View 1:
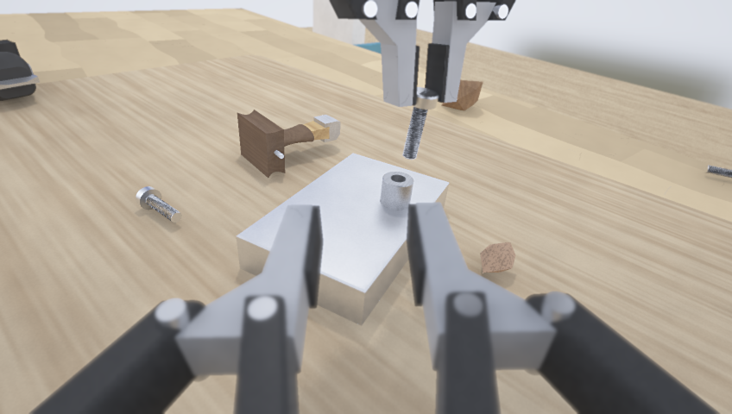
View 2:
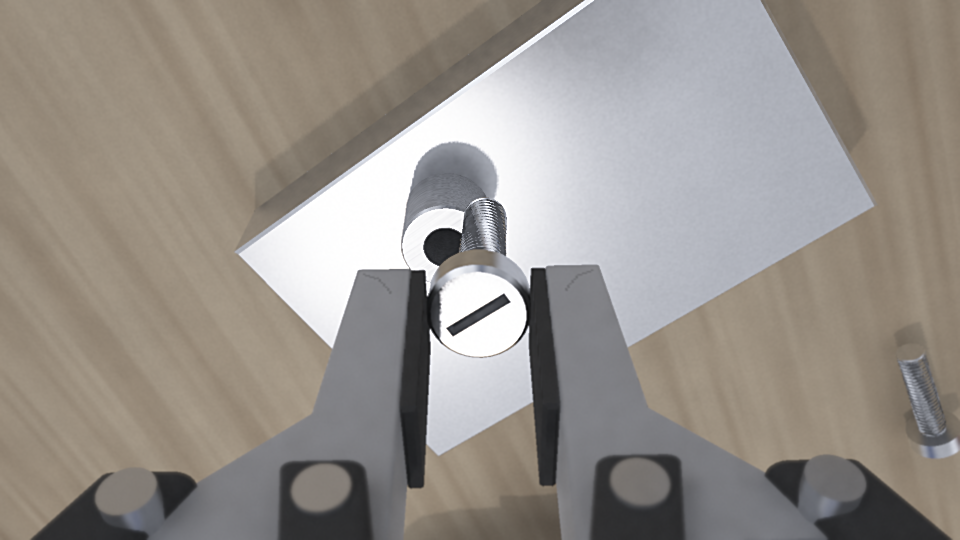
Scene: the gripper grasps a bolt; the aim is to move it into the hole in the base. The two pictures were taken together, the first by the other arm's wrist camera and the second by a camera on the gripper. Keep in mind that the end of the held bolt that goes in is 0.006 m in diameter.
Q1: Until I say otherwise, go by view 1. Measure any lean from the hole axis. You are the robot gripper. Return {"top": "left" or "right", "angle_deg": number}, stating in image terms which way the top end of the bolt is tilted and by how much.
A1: {"top": "right", "angle_deg": 4}

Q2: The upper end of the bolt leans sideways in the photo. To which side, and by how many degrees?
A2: Right, 4°

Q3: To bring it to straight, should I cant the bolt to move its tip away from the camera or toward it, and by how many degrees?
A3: Tip toward the camera, 2°

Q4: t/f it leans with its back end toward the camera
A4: true

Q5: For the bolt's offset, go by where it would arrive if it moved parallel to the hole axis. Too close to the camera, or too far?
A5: Too close.

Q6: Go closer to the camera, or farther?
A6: Farther.
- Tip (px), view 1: (409, 156)
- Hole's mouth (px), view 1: (398, 178)
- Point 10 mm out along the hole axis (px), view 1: (400, 159)
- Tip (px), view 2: (485, 216)
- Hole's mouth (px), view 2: (445, 247)
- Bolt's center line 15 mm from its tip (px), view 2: (481, 264)
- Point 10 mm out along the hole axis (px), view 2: (444, 278)
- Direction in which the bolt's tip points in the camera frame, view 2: [0.03, -0.44, 0.90]
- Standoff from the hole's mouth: 19.6 mm
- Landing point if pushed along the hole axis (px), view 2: (483, 161)
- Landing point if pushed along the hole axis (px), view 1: (403, 196)
